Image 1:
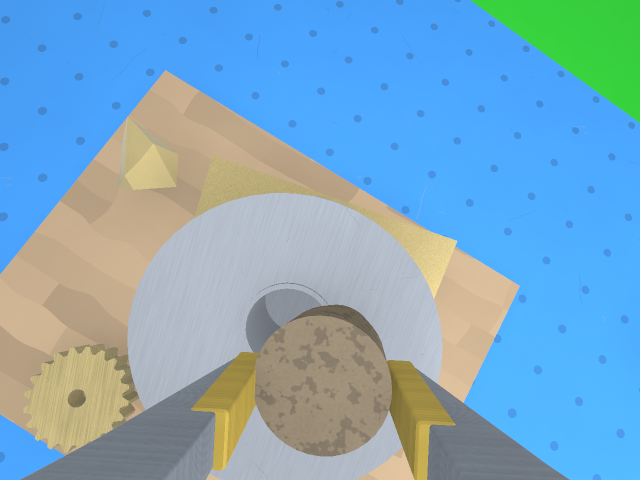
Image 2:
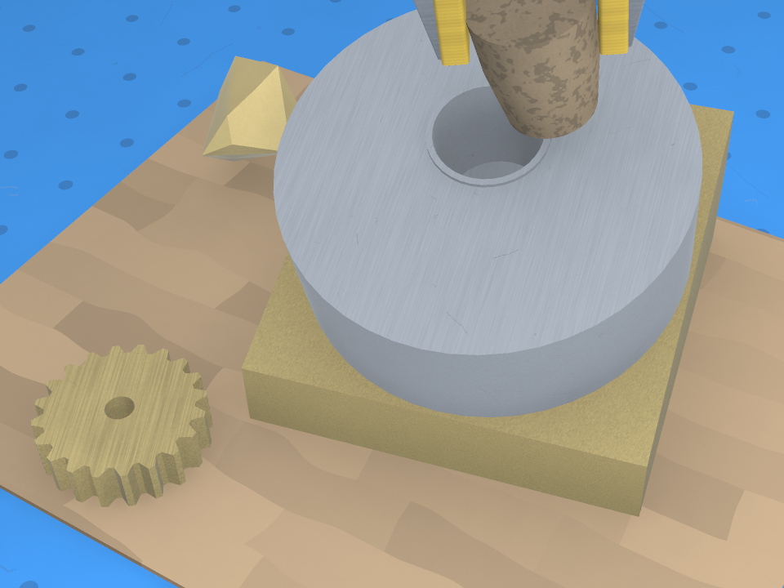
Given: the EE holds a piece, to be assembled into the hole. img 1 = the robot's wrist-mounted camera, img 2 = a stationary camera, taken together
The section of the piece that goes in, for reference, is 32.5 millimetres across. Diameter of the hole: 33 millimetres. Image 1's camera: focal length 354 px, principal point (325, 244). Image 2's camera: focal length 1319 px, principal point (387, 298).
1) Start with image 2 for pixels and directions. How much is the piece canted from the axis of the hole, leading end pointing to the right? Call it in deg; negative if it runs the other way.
+6
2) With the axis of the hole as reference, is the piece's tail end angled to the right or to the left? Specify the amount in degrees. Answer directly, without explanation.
Left, 6 degrees
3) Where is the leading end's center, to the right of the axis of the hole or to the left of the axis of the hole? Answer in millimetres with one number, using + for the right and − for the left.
+18.9
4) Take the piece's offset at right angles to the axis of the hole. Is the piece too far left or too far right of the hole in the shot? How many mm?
Right, 18.9 mm
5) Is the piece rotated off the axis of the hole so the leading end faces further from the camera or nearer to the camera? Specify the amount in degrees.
Nearer, 7 degrees
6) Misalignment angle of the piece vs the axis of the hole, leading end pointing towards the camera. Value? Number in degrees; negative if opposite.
+7
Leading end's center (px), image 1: (337, 341)
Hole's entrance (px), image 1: (288, 330)
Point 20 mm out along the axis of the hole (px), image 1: (280, 352)
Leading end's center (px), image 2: (551, 103)
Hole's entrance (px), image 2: (488, 131)
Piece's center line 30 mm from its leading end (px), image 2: (534, 27)
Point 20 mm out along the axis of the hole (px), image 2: (482, 90)
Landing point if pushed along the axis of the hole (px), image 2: (552, 125)
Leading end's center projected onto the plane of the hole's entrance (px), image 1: (336, 330)
